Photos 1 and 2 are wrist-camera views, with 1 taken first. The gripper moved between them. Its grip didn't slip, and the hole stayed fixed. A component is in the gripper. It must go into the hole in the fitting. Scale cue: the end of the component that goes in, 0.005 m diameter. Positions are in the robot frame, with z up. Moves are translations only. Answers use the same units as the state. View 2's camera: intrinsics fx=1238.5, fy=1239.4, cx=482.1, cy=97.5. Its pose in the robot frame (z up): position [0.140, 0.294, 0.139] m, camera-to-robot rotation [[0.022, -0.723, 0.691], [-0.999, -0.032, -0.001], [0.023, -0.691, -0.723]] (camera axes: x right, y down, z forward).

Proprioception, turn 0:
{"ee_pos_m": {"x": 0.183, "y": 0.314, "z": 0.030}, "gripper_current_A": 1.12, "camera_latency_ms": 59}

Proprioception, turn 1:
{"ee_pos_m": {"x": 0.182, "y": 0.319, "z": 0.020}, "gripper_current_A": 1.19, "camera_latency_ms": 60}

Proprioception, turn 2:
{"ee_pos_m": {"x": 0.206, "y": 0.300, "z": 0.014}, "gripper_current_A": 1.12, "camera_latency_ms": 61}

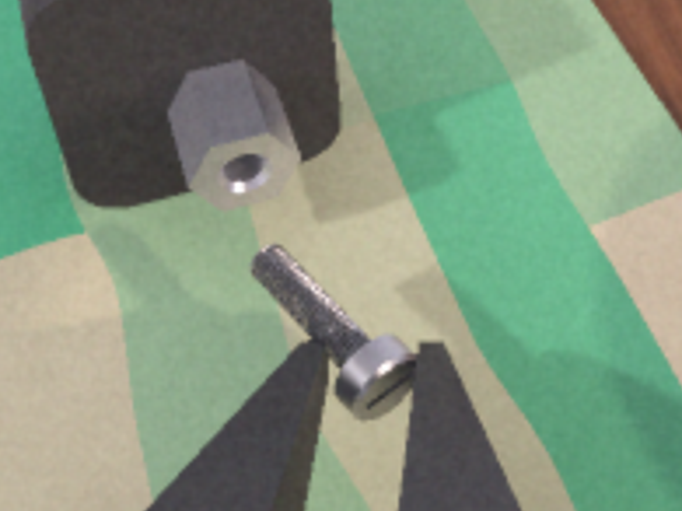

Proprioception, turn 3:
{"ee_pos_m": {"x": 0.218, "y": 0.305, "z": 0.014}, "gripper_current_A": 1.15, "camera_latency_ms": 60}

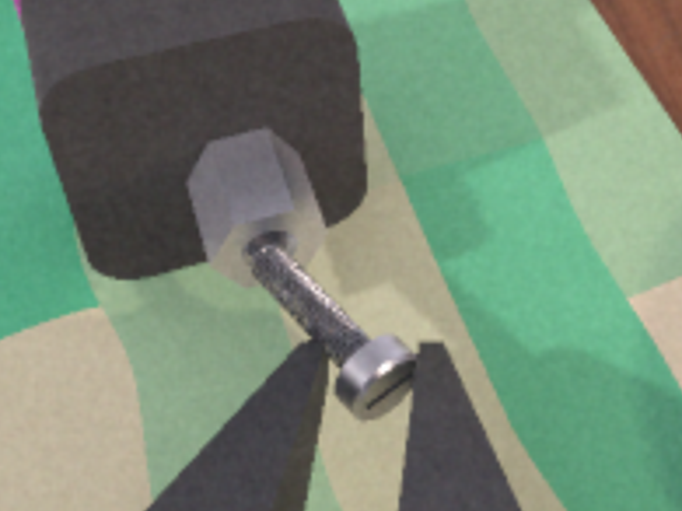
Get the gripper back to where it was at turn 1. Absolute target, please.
{"x": 0.182, "y": 0.319, "z": 0.020}
